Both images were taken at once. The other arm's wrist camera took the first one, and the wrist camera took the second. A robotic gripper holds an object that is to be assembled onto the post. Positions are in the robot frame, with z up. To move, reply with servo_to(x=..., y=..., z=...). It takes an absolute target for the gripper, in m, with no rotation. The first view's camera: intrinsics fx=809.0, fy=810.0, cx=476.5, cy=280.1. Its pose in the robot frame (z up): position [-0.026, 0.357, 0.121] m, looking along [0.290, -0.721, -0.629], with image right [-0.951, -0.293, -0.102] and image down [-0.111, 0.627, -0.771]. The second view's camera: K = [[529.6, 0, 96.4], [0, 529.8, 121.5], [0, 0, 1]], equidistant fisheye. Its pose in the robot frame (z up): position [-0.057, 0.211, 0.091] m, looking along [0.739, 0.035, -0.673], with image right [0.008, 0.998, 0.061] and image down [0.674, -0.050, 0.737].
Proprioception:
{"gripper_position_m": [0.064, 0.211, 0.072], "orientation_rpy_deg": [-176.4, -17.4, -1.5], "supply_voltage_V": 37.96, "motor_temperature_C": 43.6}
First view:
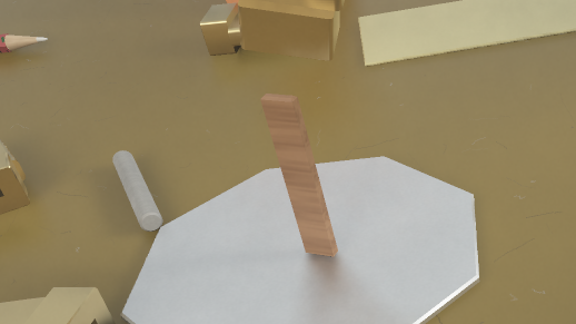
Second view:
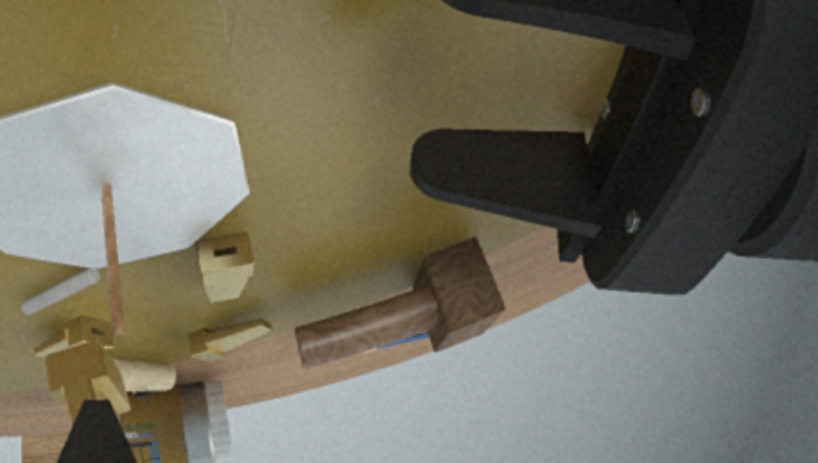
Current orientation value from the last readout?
[-176.4, -17.4, -1.5]
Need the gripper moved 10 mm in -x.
servo_to(x=0.054, y=0.211, z=0.072)
